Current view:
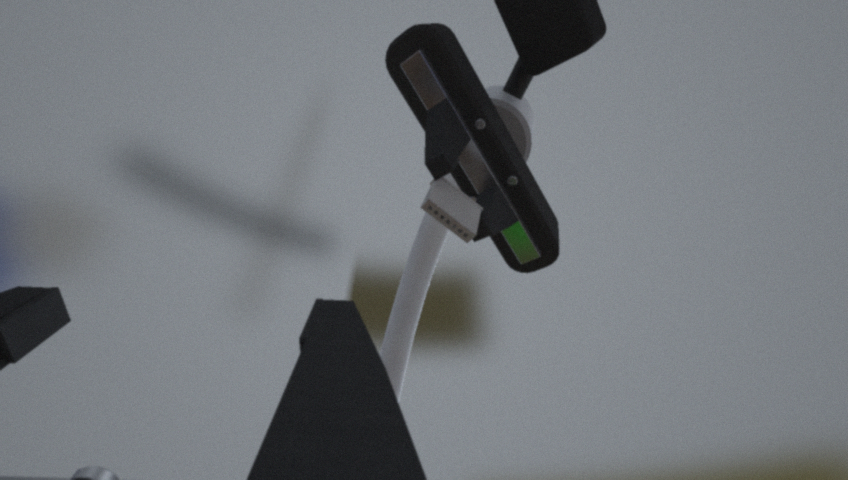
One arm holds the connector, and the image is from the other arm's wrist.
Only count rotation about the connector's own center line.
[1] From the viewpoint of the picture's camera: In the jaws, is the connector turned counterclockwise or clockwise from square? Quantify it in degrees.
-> counterclockwise, 19°
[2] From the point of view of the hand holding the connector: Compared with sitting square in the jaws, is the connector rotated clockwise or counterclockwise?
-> clockwise
